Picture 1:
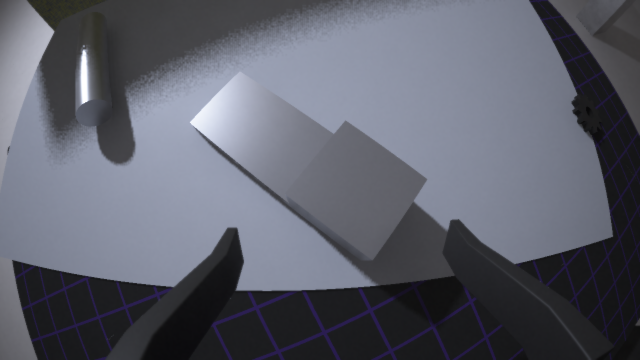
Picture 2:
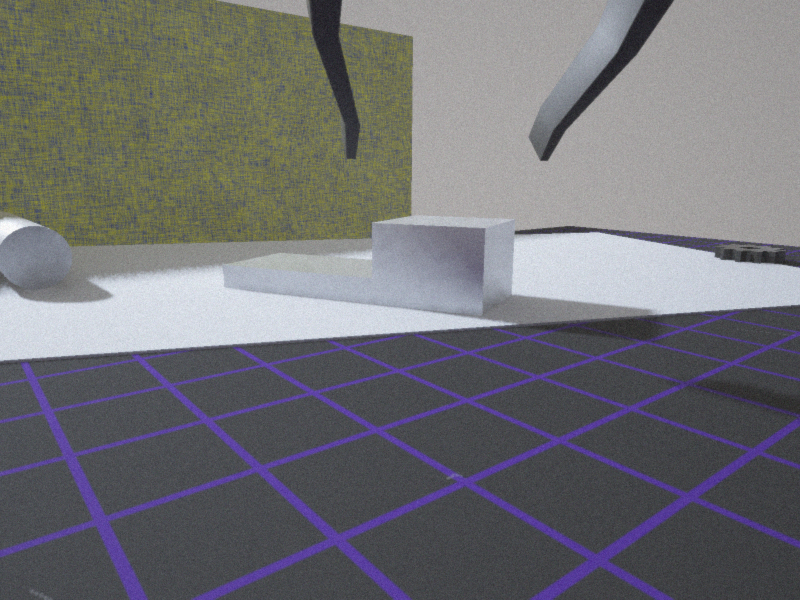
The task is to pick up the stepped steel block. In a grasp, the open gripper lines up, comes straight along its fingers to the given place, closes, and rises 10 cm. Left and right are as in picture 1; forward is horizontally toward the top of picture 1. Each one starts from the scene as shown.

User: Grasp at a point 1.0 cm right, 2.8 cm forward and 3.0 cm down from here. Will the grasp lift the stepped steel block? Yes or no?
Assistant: No

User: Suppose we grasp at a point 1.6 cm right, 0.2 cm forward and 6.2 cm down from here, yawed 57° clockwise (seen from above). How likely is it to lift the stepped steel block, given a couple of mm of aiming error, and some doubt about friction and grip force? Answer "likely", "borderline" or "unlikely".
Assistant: unlikely

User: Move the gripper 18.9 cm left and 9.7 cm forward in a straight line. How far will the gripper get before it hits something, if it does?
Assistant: All the way

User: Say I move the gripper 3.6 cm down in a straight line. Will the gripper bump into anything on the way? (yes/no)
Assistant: no
